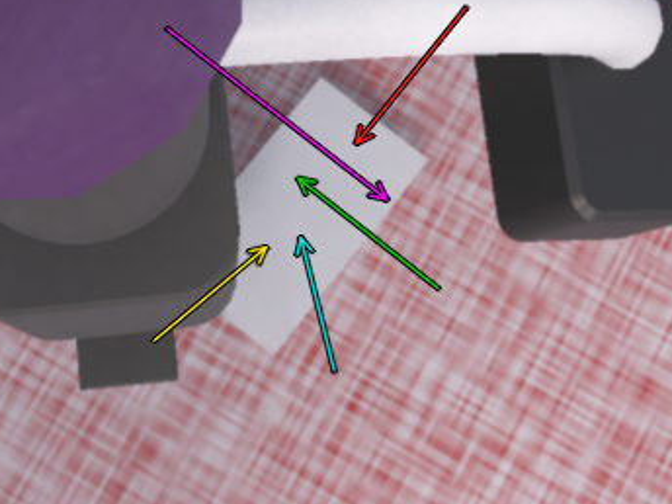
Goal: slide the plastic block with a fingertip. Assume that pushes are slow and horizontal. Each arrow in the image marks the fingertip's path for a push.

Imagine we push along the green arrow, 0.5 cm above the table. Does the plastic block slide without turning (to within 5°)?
No
